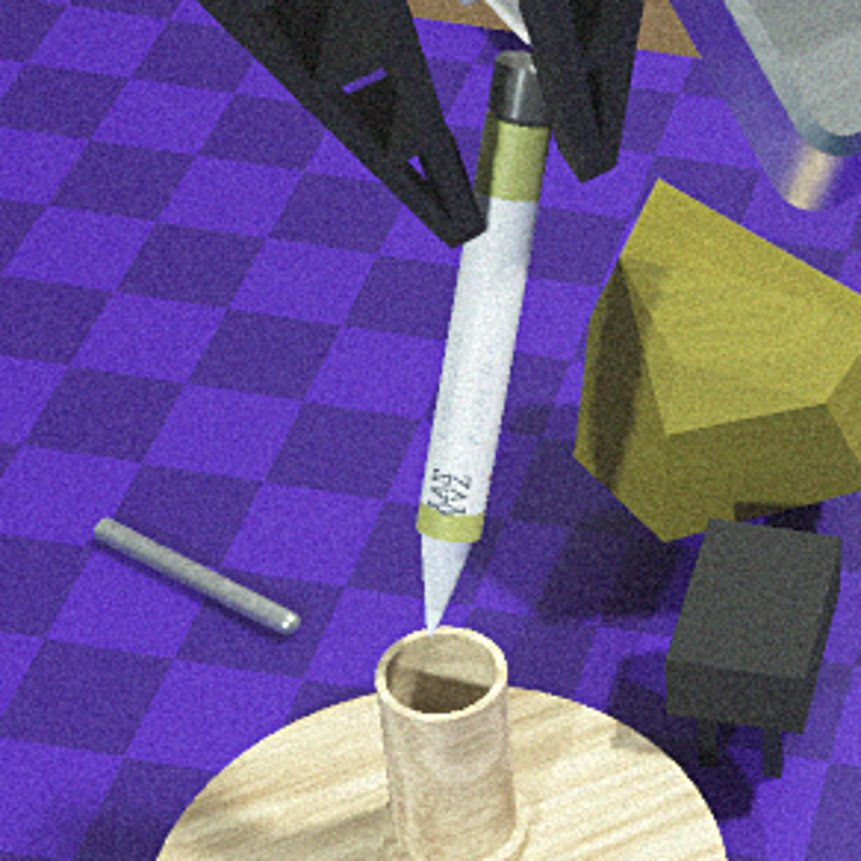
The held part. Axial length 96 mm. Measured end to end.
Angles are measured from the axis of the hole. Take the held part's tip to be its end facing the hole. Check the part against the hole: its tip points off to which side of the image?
Left

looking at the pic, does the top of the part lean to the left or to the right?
right

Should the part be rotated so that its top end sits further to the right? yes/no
no

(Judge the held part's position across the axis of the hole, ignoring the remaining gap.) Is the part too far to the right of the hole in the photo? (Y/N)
N

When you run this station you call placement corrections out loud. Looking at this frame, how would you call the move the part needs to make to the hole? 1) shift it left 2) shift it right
2

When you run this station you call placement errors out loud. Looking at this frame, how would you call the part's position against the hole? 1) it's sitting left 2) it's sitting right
1

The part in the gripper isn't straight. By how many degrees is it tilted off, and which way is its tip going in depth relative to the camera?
23°, tip toward the camera

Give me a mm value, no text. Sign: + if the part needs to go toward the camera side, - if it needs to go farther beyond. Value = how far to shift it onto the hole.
1.6

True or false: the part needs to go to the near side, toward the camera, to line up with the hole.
True

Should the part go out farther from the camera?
No
